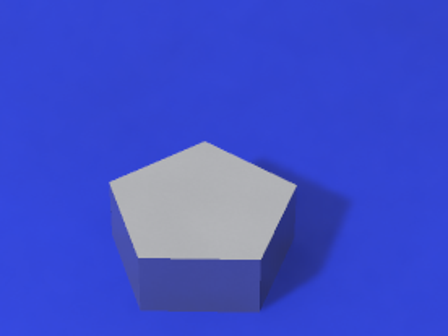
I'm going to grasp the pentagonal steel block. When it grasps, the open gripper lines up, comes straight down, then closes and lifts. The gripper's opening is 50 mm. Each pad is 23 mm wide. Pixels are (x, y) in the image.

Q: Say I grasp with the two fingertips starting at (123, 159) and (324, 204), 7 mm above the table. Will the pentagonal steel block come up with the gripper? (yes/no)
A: yes
